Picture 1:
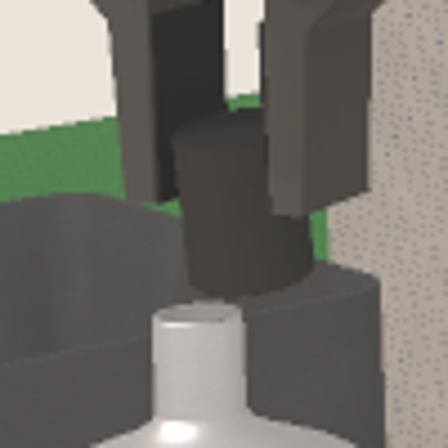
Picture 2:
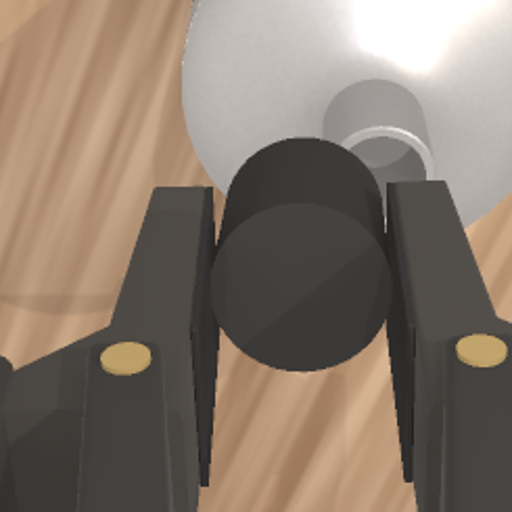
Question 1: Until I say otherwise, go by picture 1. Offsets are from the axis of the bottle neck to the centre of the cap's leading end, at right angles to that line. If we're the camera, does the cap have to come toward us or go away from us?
away from us
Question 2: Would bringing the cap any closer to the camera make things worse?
Yes
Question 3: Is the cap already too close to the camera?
Yes
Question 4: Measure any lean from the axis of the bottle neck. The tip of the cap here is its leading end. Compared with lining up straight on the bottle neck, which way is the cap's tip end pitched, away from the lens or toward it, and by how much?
Away from the lens, 7°
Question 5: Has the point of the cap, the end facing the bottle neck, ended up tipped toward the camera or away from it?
Away from it
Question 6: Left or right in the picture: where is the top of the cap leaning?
Left
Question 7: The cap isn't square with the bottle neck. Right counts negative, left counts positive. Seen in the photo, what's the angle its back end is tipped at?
4°
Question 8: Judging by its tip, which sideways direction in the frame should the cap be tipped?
Left
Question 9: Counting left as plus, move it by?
9.1 mm
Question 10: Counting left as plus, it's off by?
-9.1 mm
